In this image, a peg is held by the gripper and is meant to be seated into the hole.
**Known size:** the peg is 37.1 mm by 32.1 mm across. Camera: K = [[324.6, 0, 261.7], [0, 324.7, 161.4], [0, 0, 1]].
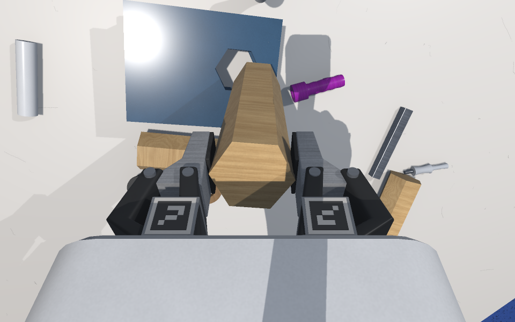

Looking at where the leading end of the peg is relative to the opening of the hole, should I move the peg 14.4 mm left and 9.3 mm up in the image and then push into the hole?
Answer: Not yet. Swing the peg's tail end 8° right and 11° up in the image, pivoting on its tip. Then make that move, and guide it straight in.

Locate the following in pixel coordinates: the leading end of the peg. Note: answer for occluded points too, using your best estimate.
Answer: [256, 83]

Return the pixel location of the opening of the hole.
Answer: [238, 70]

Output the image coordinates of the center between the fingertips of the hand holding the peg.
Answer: [253, 149]

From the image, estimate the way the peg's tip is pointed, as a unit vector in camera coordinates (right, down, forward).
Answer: [0.00, -0.49, 0.87]

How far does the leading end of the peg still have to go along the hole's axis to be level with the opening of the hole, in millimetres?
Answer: Hard to tell when looking along the axis: about 0 to 20 mm. A look from the side would help.

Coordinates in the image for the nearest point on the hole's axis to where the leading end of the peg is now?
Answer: [238, 71]

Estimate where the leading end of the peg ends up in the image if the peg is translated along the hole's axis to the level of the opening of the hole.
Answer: [255, 82]
